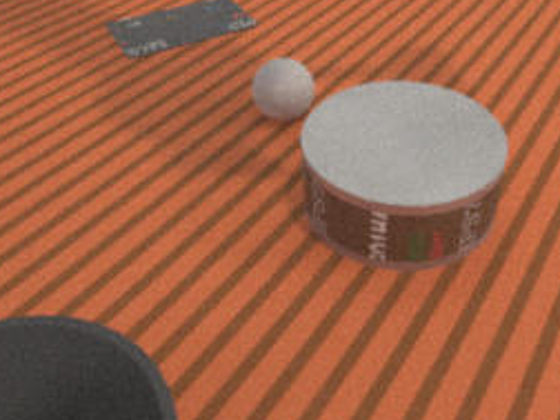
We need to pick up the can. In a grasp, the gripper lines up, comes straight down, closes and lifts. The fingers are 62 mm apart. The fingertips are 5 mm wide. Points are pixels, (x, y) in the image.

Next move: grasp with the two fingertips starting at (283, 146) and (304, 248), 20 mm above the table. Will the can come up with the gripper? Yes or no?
No
